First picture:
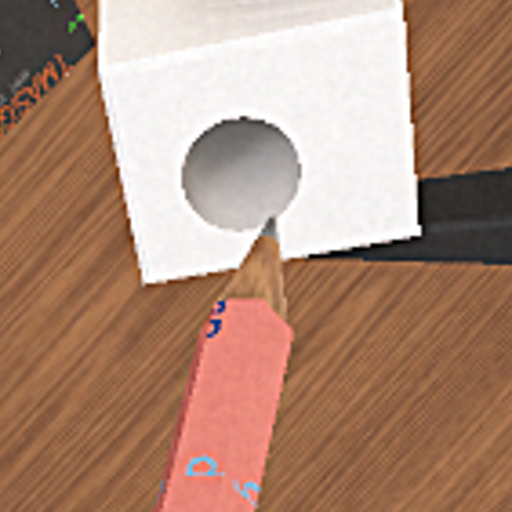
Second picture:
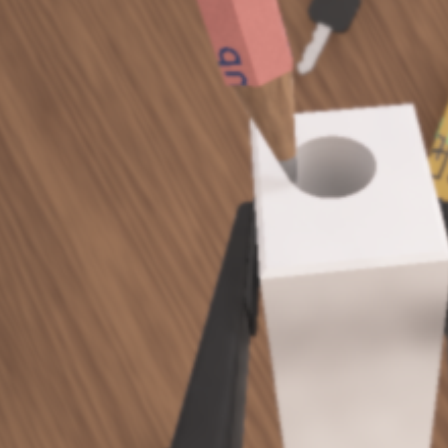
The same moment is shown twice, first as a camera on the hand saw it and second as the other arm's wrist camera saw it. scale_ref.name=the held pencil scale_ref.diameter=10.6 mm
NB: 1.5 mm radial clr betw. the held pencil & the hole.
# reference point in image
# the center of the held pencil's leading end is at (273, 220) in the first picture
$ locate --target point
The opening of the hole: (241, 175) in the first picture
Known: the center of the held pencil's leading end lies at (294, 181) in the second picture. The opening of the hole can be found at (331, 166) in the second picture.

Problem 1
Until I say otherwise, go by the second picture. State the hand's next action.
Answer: Tilt the held pencil's rear end 11° right and 14° to the near side, pivoting on its leading end. Move the held pencil 5.8 mm right and 3.1 mm to the far side. Then push it straight in.
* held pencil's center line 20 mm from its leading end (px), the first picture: (243, 342)
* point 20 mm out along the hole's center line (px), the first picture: (250, 263)
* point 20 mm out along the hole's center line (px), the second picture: (327, 59)
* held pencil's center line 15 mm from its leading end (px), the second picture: (266, 92)
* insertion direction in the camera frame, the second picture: [0.00, 0.67, 0.74]
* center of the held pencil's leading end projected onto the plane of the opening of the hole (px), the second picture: (294, 183)
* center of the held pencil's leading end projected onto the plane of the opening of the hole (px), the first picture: (272, 218)
